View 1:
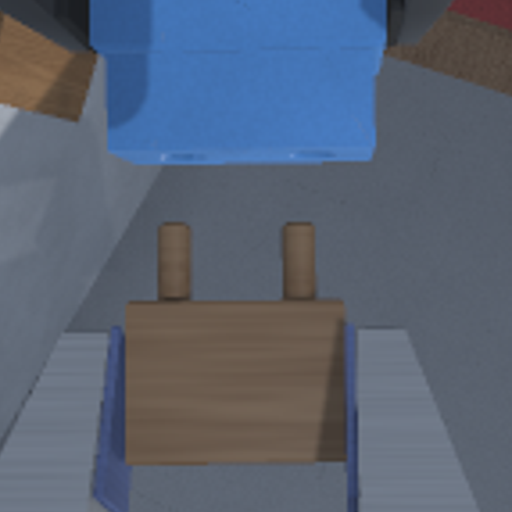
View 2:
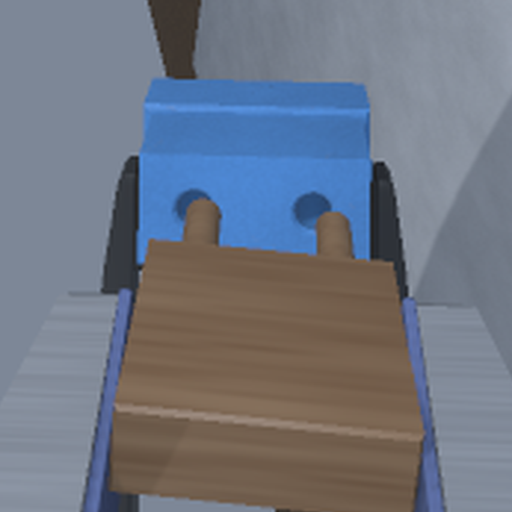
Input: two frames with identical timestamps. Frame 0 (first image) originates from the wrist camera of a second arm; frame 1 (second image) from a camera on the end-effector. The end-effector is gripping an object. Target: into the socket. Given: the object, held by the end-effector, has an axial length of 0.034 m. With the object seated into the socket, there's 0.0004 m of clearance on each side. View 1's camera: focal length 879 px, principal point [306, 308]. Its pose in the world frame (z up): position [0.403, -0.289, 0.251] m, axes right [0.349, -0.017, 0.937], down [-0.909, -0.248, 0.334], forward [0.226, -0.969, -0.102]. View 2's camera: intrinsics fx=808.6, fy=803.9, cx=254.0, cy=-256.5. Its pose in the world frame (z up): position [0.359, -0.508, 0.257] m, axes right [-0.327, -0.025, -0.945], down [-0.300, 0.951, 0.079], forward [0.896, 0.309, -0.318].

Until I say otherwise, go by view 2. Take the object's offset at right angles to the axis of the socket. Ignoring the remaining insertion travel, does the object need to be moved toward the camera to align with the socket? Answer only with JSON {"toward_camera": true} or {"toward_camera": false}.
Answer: {"toward_camera": false}
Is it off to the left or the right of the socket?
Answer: right
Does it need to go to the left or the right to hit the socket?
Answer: left
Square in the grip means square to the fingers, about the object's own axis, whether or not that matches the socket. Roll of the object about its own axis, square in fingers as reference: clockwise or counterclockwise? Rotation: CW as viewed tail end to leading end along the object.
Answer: clockwise
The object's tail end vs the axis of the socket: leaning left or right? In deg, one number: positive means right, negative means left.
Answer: 0
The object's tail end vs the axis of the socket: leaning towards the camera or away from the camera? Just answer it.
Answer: away
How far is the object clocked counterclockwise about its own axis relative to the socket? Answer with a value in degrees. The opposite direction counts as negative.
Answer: -4
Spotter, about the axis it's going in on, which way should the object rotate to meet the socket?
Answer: Counterclockwise
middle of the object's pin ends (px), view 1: [236, 223]
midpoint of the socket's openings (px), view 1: [247, 156]
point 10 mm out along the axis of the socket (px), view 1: [248, 228]
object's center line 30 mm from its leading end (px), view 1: [238, 431]
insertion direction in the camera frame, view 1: [-0.01, -1.00, -0.05]
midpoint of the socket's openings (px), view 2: [253, 212]
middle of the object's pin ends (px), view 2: [268, 217]
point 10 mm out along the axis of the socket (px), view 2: [252, 254]
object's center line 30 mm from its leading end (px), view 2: [265, 425]
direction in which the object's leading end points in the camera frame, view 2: [0.03, -0.13, 0.99]
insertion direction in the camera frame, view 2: [0.03, -0.01, 1.00]
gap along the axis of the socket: 9.2 mm
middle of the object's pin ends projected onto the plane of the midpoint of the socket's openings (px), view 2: [268, 181]
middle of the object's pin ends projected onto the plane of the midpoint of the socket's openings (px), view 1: [235, 160]
